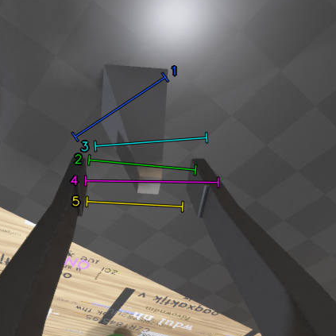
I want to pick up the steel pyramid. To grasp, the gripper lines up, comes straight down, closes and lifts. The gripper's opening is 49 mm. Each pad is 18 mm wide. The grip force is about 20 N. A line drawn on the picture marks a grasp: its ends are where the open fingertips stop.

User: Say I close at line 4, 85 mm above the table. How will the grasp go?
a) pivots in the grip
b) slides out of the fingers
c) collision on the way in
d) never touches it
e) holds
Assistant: e
